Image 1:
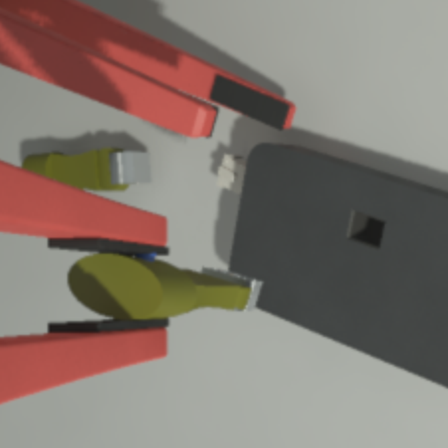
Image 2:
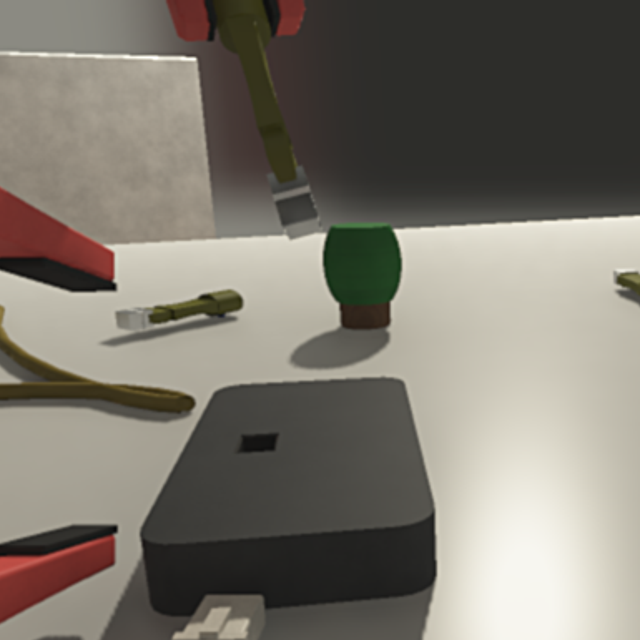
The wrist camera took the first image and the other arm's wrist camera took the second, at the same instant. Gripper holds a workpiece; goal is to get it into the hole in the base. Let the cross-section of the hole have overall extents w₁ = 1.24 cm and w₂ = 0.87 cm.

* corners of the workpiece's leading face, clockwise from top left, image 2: [283, 227], [317, 218], [321, 232], [290, 240]
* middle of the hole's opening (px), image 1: [365, 229]
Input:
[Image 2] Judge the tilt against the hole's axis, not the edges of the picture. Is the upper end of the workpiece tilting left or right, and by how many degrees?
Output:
Left, 11 degrees
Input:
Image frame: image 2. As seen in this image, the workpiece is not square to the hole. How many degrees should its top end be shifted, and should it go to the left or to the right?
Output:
11 degrees, to the right
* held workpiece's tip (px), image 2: [303, 229]
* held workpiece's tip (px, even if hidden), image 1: [237, 289]
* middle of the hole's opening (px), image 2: [257, 442]
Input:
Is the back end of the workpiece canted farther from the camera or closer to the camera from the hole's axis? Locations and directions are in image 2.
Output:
farther
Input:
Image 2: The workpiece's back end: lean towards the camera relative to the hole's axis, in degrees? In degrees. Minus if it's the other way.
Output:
-23
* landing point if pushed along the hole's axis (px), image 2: [318, 439]
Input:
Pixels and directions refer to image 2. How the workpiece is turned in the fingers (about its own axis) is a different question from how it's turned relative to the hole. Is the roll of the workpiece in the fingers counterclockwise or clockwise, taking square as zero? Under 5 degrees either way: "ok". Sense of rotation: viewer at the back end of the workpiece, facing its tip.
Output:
clockwise
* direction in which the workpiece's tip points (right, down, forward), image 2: [0.29, 0.96, -0.04]
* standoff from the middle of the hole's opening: 52.7 mm
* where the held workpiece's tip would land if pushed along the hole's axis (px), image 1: [355, 273]
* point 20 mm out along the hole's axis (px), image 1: [326, 231]
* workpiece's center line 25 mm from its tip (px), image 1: [200, 288]
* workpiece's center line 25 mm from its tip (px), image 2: [273, 129]
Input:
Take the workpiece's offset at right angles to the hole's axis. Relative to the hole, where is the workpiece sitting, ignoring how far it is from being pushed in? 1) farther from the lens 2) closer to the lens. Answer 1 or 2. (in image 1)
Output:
1
